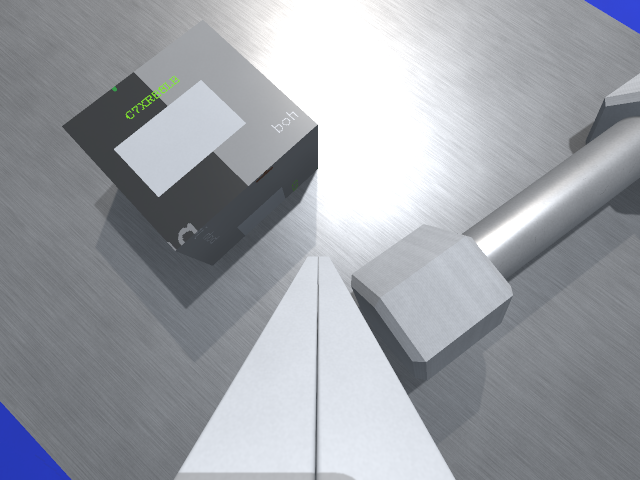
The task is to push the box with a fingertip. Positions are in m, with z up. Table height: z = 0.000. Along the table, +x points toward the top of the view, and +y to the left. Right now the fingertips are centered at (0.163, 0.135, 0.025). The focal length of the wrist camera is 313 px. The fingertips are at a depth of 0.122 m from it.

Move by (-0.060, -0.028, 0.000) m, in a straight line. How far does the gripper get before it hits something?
All the way

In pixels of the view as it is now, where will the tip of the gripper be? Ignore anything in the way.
(396, 440)

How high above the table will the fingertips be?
0.025 m
